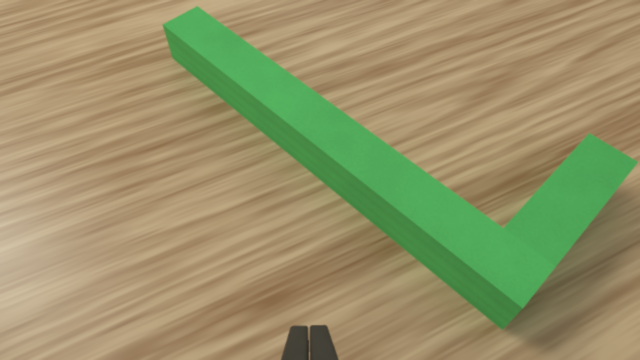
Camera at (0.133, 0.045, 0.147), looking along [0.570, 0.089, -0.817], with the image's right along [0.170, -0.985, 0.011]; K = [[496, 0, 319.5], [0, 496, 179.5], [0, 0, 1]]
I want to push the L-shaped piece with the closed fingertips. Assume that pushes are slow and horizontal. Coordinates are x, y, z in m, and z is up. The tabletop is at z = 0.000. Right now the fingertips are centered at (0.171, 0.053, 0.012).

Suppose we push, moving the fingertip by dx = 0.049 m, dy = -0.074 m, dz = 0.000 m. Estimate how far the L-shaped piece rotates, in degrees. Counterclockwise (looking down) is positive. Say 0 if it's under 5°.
20

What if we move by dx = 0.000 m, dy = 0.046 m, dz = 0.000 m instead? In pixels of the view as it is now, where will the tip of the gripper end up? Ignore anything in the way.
(144, 319)

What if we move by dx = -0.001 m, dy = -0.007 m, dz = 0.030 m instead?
(341, 318)

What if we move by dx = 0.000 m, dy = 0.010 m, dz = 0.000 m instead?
(271, 342)

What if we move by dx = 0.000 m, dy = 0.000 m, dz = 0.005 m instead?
(309, 343)
